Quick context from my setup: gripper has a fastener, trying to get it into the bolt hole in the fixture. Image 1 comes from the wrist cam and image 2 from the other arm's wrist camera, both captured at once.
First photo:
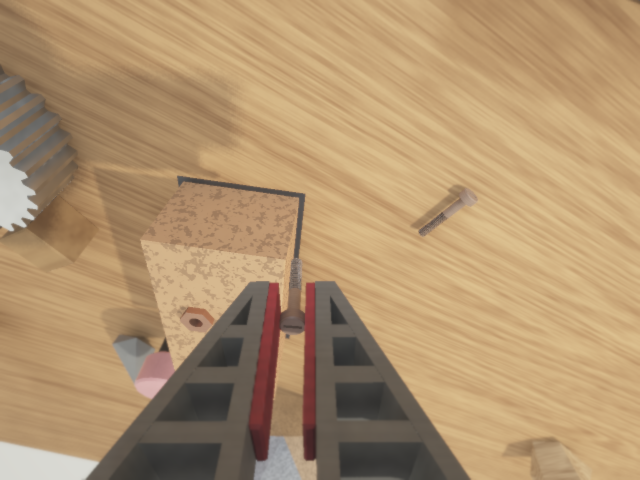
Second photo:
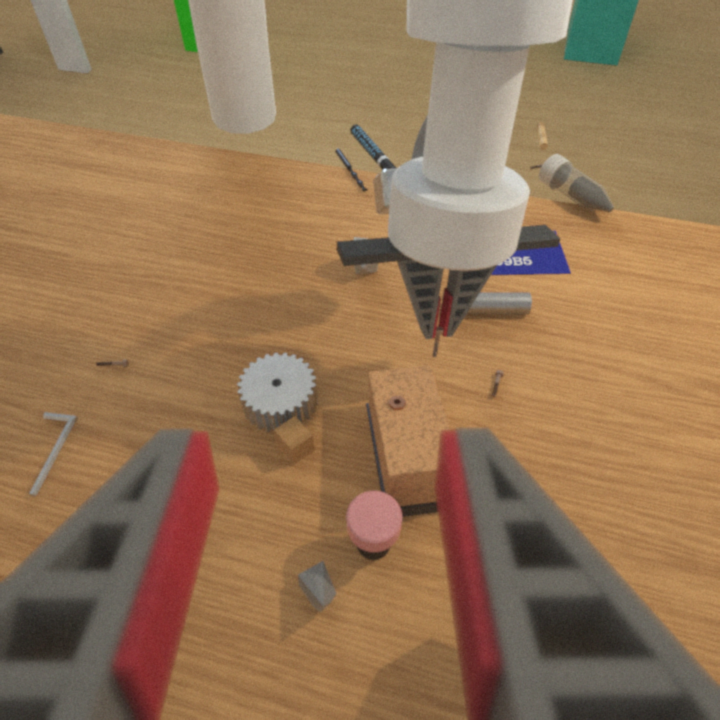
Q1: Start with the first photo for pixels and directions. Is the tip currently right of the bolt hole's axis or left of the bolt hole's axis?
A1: right
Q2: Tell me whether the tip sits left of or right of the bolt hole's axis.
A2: right
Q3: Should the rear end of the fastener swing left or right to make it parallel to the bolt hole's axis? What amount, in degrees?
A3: left, 3°
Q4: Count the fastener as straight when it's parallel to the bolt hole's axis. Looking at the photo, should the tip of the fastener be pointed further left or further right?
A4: It should be pointed further right.
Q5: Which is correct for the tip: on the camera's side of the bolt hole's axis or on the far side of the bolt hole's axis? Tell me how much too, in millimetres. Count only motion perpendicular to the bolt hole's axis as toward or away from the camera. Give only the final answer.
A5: camera's side, 39.4 mm
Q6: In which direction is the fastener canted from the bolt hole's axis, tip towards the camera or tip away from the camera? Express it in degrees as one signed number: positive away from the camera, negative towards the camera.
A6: 5
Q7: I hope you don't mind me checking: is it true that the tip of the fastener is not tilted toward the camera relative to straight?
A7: Yes
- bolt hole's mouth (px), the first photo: [195, 322]
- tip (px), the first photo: [296, 262]
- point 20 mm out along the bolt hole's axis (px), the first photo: [171, 381]
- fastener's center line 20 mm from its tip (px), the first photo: [293, 321]
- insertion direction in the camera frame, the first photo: [0.08, -0.63, 0.77]
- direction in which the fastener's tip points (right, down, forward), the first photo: [0.00, -0.58, 0.82]
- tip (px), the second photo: [434, 356]
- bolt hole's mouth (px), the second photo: [397, 401]
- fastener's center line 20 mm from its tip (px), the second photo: [438, 331]
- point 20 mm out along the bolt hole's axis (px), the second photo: [397, 378]
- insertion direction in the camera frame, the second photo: [0.02, 0.71, 0.71]
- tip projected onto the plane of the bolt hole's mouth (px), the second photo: [434, 357]
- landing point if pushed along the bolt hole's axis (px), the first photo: [297, 258]
